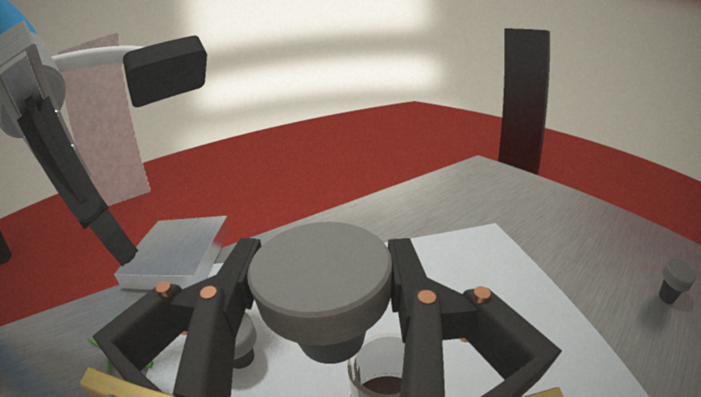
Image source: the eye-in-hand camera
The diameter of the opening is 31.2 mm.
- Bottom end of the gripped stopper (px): (331, 337)
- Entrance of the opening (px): (389, 363)
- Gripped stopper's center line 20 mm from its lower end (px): (325, 301)
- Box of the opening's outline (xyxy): [353, 336, 425, 394]
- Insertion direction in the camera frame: [0.07, 0.89, 0.44]
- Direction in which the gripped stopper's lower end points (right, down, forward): [0.07, 0.88, 0.47]

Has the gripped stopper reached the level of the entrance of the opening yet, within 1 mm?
No
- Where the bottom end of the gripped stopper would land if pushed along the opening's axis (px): (338, 370)

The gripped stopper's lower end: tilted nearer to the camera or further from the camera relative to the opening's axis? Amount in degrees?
1° further

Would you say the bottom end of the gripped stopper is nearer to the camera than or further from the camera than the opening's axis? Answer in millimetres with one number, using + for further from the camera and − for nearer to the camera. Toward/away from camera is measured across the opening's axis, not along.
-1.6

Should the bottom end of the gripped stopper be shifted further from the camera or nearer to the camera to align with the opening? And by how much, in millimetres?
1.6 mm further
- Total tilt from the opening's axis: 1°
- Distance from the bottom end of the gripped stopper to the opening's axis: 22.4 mm
